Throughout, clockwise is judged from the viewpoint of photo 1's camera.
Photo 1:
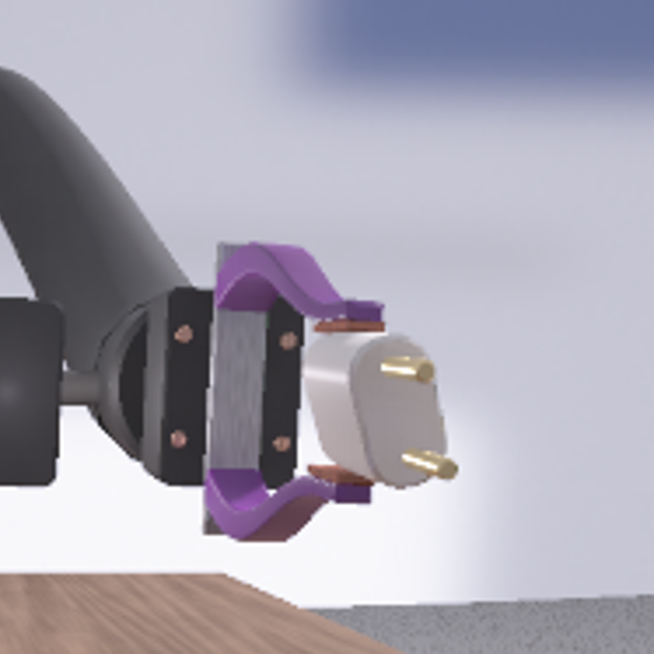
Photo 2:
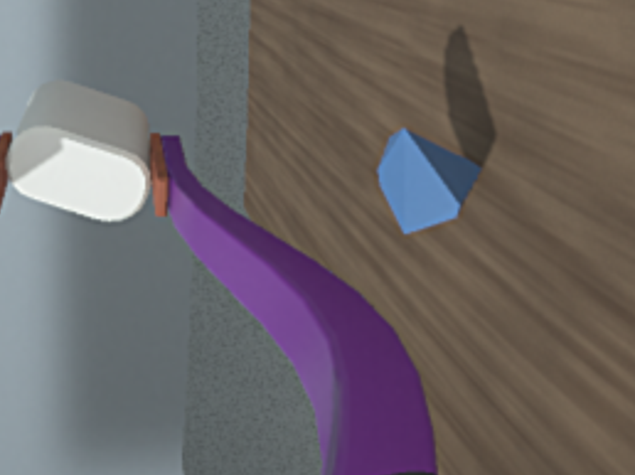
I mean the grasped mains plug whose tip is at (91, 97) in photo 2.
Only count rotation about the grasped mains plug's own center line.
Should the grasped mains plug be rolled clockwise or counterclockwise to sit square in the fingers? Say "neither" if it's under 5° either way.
Clockwise
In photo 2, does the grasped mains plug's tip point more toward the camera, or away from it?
Away
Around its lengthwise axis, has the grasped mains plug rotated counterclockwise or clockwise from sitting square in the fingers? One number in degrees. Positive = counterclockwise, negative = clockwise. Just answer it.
19
